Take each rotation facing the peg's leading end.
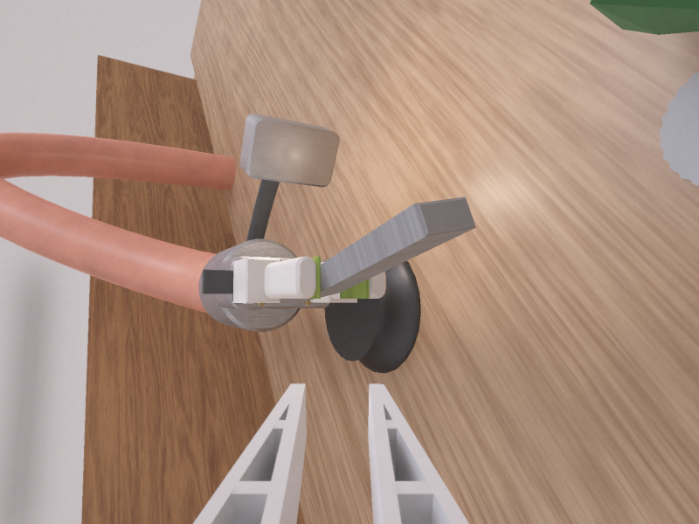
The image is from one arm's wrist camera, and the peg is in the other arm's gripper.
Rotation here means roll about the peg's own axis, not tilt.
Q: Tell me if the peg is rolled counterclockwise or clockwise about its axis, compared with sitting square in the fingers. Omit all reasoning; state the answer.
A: Counterclockwise
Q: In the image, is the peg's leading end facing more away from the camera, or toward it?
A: Toward
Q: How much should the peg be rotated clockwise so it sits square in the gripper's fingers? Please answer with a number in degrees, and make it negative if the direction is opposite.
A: 12
